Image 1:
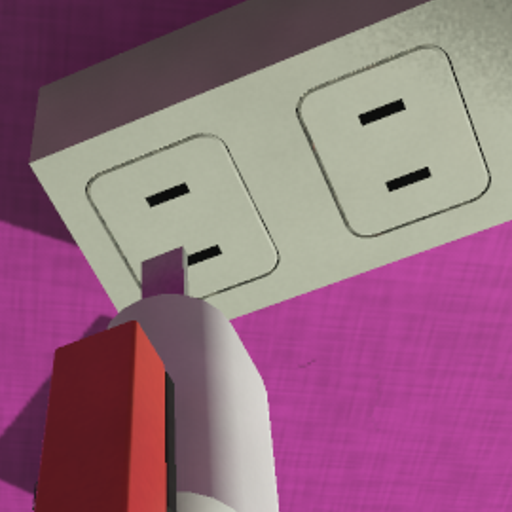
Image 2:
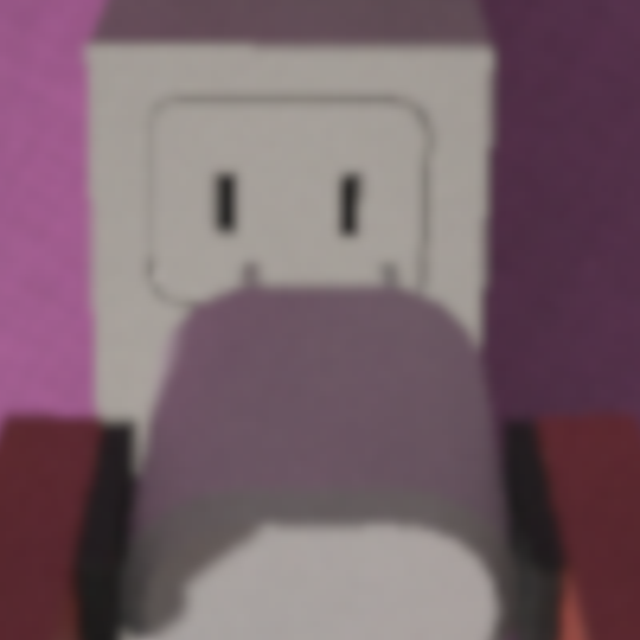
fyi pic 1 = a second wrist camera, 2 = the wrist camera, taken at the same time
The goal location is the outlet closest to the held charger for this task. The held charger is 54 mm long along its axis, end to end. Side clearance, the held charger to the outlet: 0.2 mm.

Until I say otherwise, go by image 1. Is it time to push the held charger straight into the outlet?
Not yet. Shift the held charger 3.4 mm away from the viewer. Then push it straight in.
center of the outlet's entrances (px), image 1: x=184, y=226
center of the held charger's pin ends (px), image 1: x=183, y=289
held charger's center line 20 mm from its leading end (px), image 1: x=186, y=381
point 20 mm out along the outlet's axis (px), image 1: x=187, y=304
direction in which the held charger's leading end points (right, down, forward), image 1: [0.00, -0.62, 0.78]
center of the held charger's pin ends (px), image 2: x=319, y=293
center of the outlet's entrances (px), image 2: x=287, y=204
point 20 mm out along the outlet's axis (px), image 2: x=284, y=281
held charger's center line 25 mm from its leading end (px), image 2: x=319, y=416
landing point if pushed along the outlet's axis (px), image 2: x=319, y=212
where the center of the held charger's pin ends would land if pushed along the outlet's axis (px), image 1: x=180, y=208

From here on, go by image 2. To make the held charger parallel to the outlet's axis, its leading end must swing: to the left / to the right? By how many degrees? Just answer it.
0 deg

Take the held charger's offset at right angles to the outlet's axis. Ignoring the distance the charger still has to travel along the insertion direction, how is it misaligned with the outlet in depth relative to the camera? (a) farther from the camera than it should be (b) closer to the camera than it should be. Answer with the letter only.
a

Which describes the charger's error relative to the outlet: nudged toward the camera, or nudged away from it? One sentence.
It's nudged away from the camera.
